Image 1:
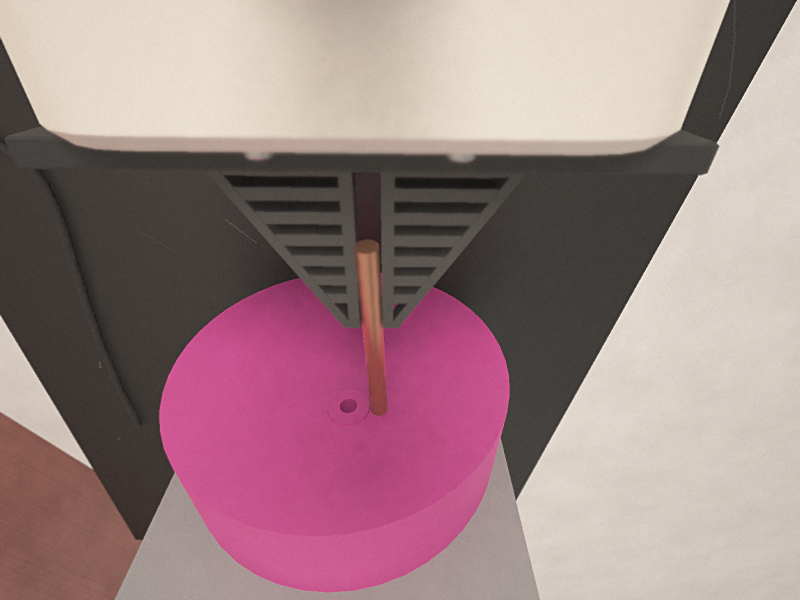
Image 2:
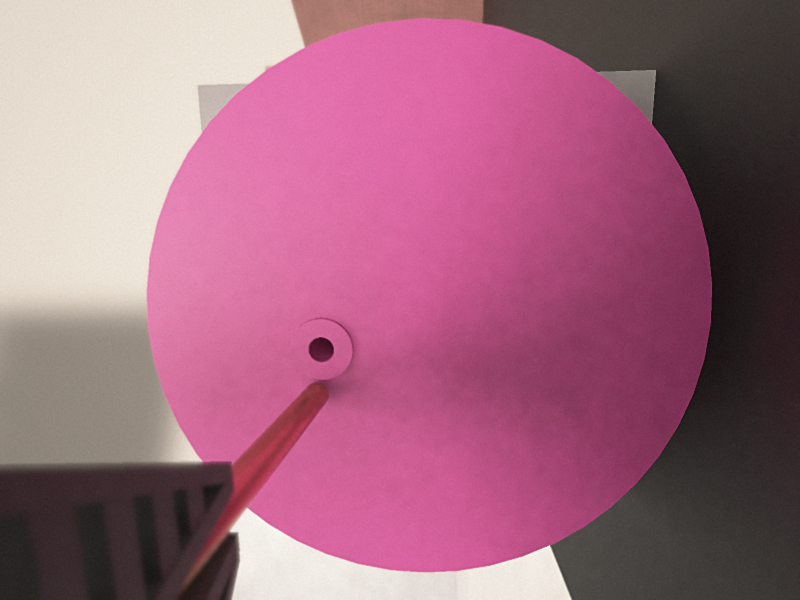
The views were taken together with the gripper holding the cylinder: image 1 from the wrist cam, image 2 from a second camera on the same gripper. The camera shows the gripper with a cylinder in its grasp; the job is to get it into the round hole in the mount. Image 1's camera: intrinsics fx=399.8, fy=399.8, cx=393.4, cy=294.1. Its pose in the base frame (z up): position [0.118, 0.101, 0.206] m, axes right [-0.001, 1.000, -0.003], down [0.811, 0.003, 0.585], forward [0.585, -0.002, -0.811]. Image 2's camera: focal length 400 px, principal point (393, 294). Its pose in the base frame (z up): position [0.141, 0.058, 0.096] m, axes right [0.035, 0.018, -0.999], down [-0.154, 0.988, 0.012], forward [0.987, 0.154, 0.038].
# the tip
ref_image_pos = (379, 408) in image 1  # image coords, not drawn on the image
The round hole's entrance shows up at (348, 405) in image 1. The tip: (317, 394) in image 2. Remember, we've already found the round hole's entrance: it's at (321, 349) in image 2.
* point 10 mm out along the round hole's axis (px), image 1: (346, 386)
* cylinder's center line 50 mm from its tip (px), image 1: (370, 300)
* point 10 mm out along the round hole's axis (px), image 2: (310, 363)
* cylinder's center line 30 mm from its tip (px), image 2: (257, 464)
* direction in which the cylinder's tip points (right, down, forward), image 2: [0.13, -0.14, 0.98]
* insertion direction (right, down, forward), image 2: [0.04, -0.15, 0.99]
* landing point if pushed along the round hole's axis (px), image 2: (317, 393)
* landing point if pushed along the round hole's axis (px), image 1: (379, 409)

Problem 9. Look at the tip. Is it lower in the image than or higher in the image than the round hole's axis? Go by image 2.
lower

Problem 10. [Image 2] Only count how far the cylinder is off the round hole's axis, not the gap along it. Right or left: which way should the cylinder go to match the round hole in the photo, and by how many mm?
Right, 1.2 mm

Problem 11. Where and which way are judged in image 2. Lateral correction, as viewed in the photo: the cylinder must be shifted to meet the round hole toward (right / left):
Right
